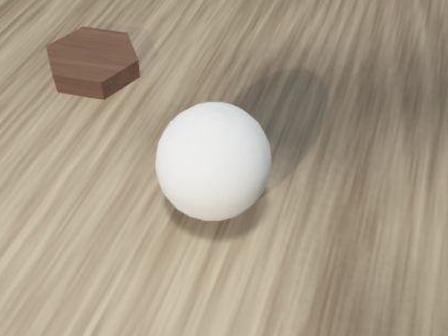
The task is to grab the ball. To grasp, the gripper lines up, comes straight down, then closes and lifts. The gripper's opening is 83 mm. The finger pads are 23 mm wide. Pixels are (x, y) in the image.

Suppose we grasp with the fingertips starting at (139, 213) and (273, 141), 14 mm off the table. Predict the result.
It's held firmly, and lifts cleanly.
